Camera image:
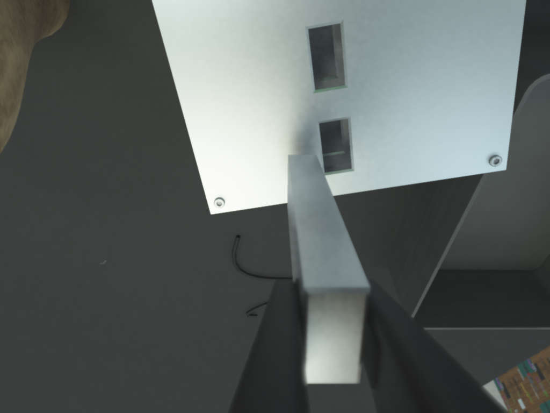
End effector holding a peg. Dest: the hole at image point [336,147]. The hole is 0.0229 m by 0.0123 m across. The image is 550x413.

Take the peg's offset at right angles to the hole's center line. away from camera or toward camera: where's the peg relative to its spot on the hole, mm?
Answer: away from camera, 4.6 mm
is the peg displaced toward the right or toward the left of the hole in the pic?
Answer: toward the left
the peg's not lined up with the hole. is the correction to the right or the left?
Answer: to the right
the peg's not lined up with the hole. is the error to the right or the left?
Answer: to the left
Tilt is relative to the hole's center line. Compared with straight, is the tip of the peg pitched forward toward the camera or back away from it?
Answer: The tip is pitched back away from the camera.
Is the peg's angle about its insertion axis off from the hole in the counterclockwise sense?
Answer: No.
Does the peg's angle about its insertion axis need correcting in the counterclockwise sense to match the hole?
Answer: Yes.
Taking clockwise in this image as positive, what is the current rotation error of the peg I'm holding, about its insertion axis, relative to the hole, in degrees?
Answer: +9°
